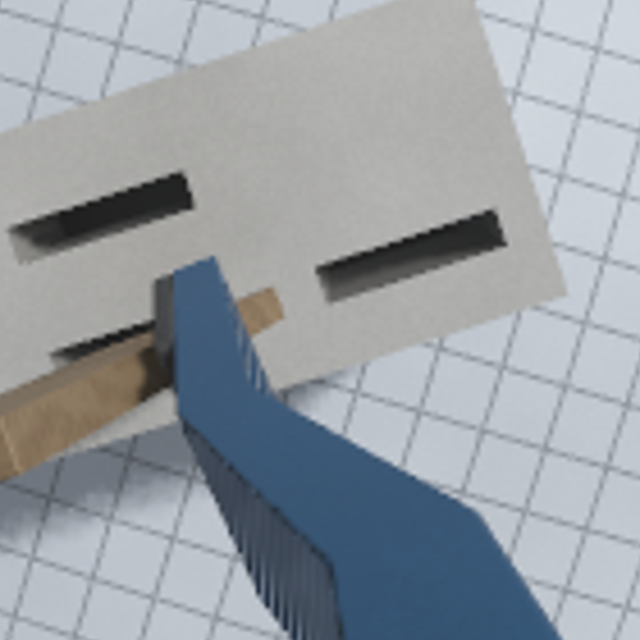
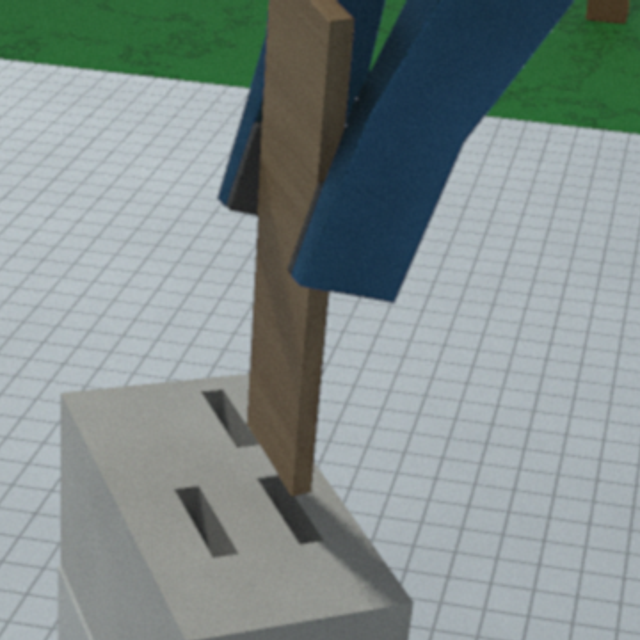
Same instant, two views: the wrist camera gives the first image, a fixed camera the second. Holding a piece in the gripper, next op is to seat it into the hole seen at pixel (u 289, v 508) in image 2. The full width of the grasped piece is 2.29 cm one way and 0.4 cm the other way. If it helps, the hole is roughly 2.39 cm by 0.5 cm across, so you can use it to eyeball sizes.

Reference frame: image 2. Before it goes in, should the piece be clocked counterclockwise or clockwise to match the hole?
clockwise

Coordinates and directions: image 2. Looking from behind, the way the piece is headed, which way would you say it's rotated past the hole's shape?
Counterclockwise.

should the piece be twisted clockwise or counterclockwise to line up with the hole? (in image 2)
clockwise

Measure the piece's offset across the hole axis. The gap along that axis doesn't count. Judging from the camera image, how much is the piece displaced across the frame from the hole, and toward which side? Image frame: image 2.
3.0 mm toward the left

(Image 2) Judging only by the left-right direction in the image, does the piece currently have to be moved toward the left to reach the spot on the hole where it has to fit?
No

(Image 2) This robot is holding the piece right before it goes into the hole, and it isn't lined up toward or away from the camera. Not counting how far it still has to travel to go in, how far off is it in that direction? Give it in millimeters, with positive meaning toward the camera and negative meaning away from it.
-6.9 mm

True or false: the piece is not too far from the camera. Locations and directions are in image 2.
False

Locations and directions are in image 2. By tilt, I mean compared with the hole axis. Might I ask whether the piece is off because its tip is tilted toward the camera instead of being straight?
No

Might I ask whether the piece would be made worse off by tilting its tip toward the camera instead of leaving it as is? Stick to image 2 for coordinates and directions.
No

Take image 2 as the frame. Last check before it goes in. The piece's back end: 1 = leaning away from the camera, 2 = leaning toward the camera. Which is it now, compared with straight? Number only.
2
